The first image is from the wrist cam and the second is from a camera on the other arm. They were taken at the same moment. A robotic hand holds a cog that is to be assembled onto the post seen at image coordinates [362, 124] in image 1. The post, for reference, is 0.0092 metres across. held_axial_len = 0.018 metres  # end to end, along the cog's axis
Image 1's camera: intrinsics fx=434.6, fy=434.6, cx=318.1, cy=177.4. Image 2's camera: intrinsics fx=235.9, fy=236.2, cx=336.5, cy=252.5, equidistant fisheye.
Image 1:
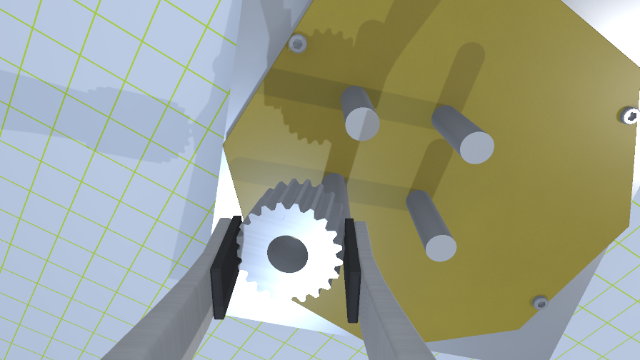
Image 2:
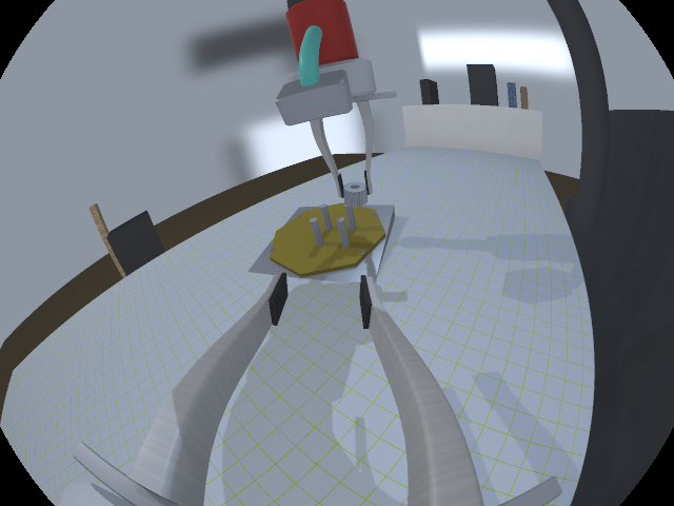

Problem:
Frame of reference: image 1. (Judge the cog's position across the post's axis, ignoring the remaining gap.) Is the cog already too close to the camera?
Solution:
No
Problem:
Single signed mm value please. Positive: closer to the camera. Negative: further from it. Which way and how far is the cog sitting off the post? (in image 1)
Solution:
-25.8
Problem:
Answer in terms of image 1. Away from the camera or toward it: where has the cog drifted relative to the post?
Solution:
Away from it
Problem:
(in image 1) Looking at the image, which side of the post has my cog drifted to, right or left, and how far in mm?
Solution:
Left, 18.0 mm
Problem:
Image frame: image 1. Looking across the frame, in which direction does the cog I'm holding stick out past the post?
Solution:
To the left.
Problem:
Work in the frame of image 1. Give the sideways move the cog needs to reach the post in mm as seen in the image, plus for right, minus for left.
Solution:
+18.0 mm
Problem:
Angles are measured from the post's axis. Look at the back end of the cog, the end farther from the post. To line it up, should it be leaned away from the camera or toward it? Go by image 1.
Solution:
Away
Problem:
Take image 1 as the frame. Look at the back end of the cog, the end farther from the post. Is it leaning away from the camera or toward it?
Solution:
Toward it
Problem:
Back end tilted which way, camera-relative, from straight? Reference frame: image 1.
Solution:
Toward the camera.
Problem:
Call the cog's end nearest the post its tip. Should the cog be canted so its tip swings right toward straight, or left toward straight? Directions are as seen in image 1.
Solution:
Left
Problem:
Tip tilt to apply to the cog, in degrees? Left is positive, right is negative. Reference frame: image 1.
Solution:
+7°
